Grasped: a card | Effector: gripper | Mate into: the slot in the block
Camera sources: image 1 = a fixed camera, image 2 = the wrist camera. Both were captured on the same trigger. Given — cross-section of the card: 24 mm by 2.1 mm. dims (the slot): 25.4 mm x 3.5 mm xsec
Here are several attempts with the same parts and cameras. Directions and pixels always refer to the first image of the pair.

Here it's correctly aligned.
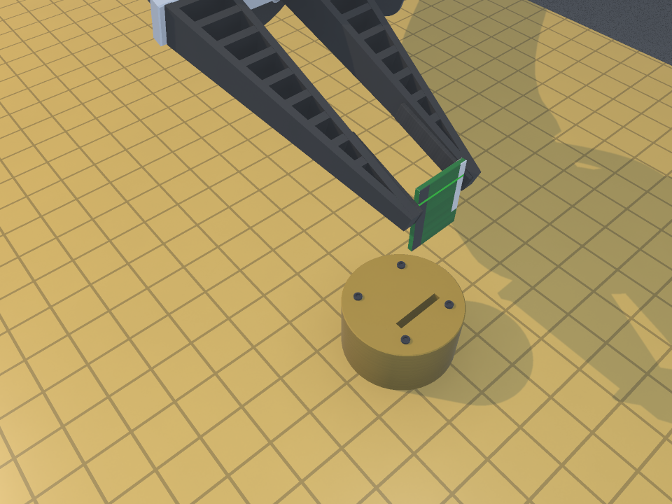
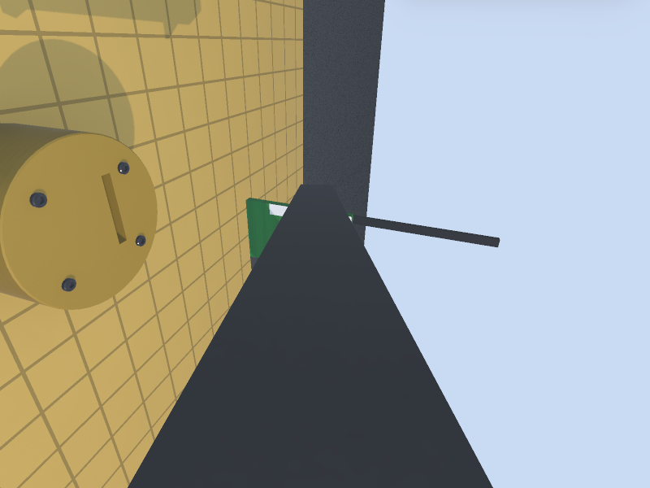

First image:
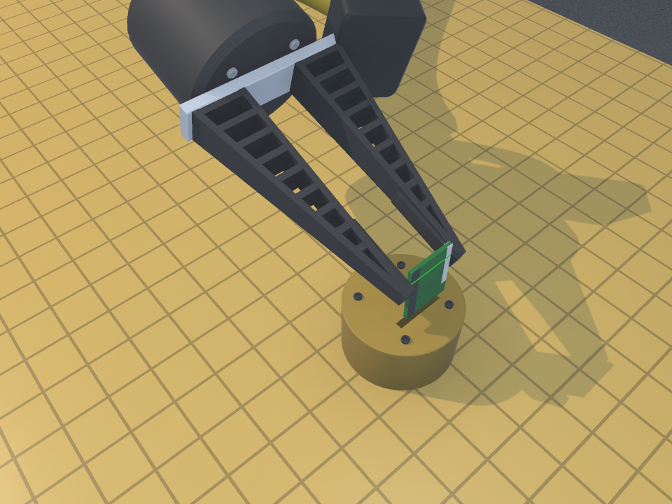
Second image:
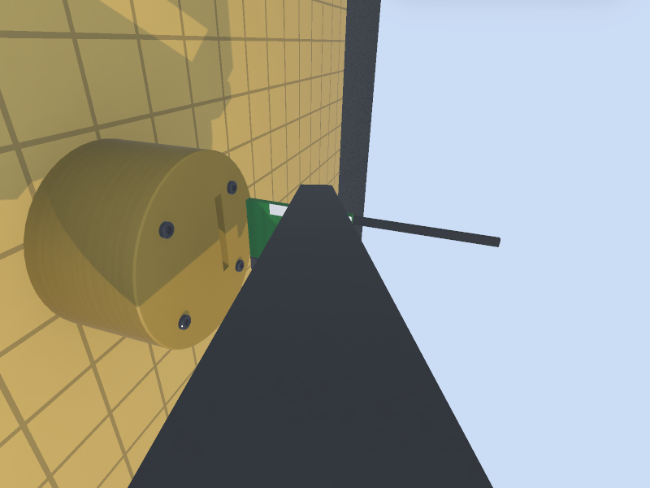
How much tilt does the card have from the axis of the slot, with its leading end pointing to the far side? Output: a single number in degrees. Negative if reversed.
-1
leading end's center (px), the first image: (423, 303)
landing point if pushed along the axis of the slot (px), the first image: (422, 313)
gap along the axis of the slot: 8.2 mm

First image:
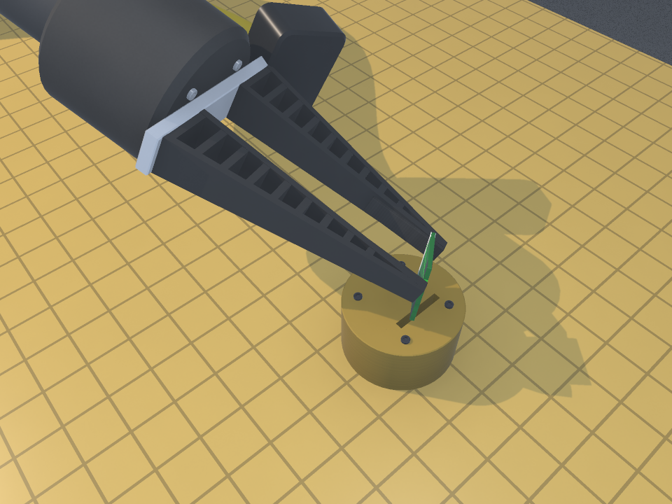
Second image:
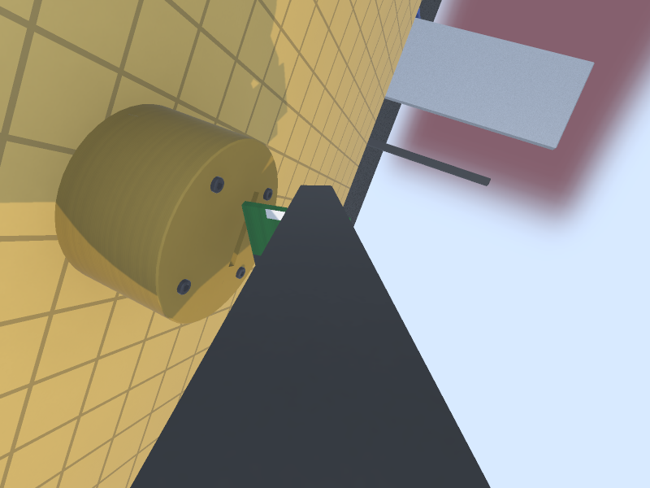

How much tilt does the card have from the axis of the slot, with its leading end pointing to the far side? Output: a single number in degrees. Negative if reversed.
-10
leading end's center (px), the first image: (414, 301)
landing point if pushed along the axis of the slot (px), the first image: (413, 306)
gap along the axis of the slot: 3.9 mm

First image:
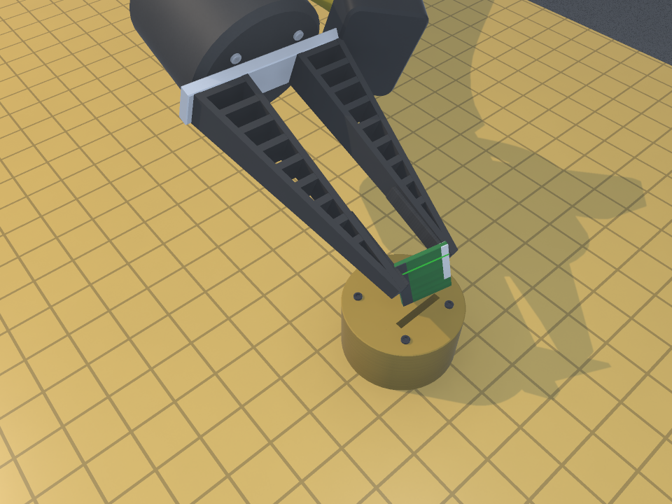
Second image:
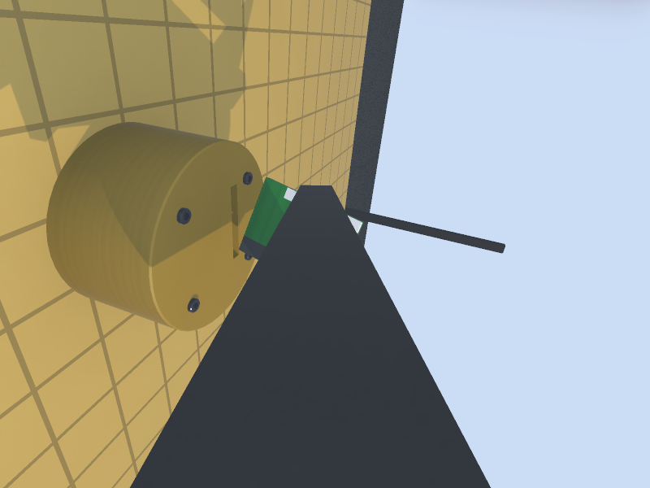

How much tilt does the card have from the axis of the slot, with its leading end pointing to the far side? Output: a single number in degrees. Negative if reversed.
6
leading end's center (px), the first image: (426, 294)
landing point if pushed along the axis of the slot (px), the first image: (425, 303)
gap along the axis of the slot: 7.0 mm

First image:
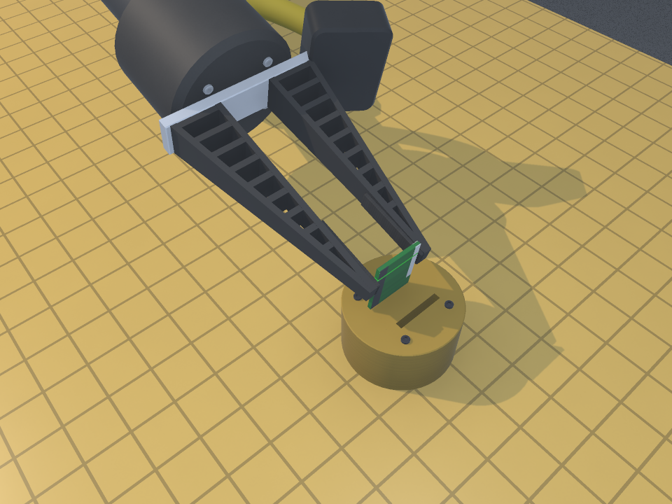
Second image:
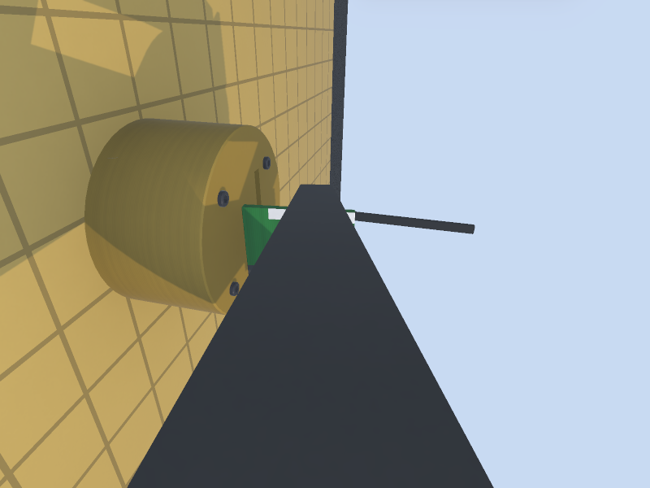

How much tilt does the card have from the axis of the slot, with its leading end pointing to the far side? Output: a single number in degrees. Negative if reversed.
4
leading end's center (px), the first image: (387, 294)
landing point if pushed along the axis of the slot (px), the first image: (387, 296)
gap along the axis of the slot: 1.4 mm
